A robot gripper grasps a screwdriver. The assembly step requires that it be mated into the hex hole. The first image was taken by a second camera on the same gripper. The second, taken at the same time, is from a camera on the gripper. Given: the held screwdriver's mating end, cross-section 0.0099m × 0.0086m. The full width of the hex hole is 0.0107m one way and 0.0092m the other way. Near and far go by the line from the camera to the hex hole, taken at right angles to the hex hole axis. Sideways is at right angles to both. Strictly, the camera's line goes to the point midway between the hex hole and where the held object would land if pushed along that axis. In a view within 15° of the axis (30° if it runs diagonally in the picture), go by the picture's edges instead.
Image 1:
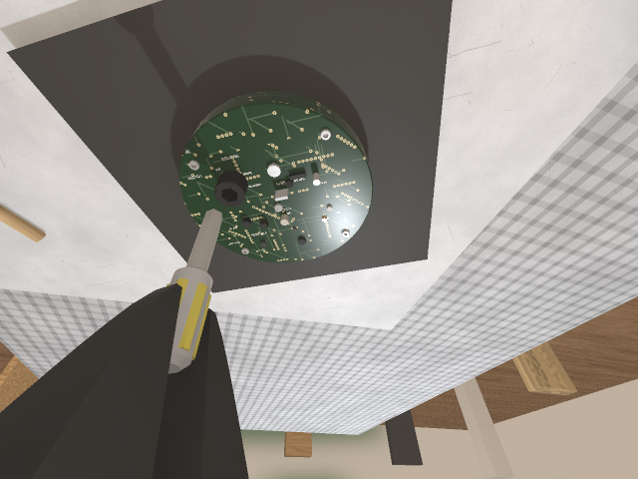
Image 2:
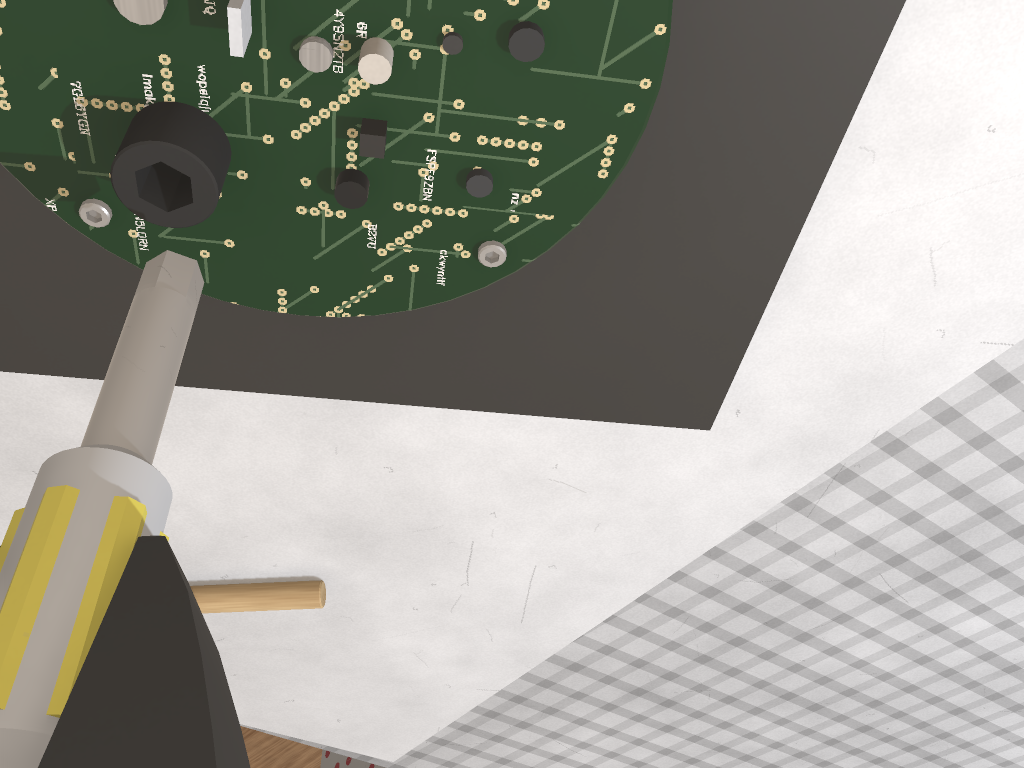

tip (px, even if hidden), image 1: (214, 214)
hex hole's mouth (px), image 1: (229, 195)
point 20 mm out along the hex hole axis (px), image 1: (222, 216)
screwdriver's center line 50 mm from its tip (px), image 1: (191, 284)
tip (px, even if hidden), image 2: (176, 270)
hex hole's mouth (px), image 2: (164, 187)
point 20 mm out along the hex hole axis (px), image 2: (136, 261)
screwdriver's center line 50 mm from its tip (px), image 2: (100, 507)
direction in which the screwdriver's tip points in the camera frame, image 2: [-0.03, -0.73, 0.69]
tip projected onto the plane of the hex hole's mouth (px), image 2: (190, 229)
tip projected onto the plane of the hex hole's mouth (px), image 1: (218, 202)
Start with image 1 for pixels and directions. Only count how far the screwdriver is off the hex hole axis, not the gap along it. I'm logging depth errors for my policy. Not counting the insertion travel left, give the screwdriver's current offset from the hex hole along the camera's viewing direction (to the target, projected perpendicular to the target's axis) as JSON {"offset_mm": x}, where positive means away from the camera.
{"offset_mm": 8.2}
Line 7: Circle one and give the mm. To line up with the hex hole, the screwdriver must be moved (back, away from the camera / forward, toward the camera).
Forward, toward the camera, 8.2 mm
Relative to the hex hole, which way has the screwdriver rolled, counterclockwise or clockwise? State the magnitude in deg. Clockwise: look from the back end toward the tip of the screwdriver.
counterclockwise, 10.0°
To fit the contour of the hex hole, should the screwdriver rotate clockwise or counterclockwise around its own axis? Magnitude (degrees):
clockwise, 10.0°
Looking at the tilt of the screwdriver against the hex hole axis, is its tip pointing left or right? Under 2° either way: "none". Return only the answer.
none
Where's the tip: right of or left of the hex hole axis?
left
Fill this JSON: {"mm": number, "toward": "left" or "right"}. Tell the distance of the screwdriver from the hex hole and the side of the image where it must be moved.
{"mm": 4.5, "toward": "right"}
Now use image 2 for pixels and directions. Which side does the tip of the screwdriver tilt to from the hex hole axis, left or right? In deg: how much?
left, 0.5°
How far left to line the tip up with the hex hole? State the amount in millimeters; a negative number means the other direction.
6.3
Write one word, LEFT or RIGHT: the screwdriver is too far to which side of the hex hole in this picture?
RIGHT
